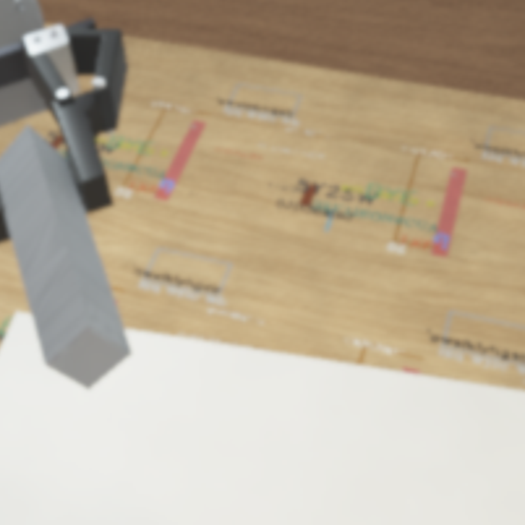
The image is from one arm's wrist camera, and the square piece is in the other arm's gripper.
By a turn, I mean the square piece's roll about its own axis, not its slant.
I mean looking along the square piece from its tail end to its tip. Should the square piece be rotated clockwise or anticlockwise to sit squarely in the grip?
Anticlockwise

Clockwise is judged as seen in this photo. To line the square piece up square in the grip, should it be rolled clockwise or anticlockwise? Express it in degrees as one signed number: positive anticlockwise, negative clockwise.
-31

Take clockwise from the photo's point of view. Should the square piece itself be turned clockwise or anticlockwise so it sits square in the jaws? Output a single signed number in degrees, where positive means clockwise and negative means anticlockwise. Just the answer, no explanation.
31

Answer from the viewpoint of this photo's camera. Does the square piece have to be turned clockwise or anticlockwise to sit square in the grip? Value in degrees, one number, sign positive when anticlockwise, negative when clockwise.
-31
